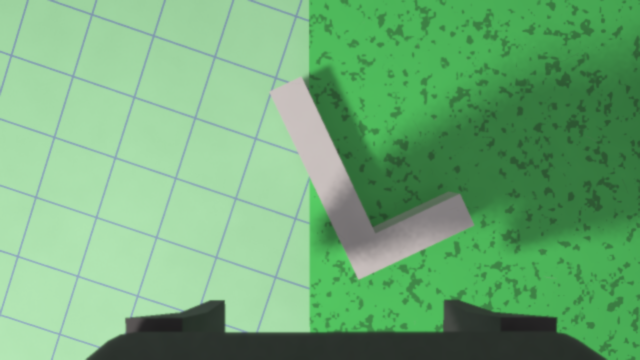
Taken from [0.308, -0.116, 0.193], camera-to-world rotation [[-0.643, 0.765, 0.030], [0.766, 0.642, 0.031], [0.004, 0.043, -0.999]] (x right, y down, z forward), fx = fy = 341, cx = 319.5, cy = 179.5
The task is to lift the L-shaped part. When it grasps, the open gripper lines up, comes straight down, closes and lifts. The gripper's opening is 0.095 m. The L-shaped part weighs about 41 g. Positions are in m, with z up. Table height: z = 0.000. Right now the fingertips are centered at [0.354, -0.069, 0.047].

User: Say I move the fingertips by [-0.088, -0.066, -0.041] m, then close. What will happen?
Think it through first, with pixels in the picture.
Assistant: Open fingertips: [254, 83] and [429, 83]
Their height above the table: 0.006 m
Way in: clear.
The fingers overlap it by 0.010 m from their tips.
Width at the pads: 0.020 m
Once gripped, the pads press on it head-on.
Weight: about 41 g
Center of mass: [358, 193], 0.067 m horizontally from the middle of where it's gripped
The pads can hold that.
Answer: It's held firmly, and lifts cleanly.
